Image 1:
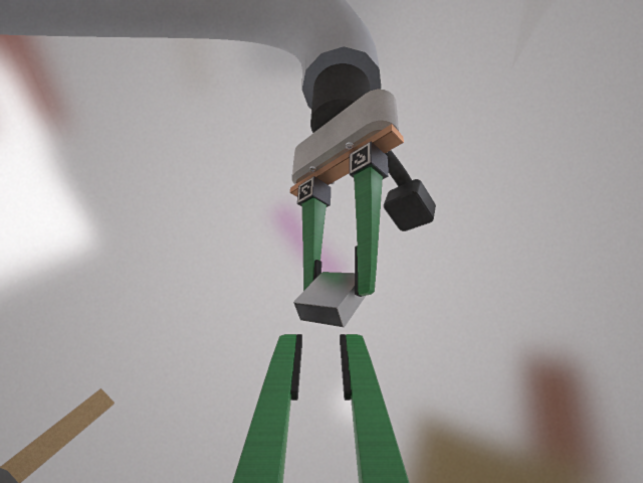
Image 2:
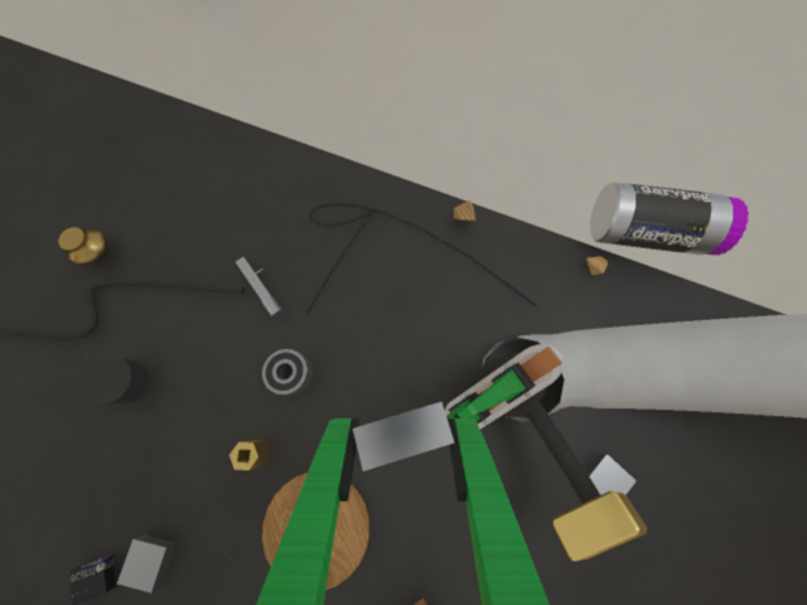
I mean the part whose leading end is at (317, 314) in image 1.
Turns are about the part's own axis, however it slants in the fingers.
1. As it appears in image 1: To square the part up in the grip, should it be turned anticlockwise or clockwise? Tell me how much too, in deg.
anticlockwise, 16.2°

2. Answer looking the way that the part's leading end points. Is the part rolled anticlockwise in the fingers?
yes

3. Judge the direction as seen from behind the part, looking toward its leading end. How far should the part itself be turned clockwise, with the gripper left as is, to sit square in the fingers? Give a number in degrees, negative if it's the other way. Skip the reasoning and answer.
16.2

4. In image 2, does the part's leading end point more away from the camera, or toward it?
away
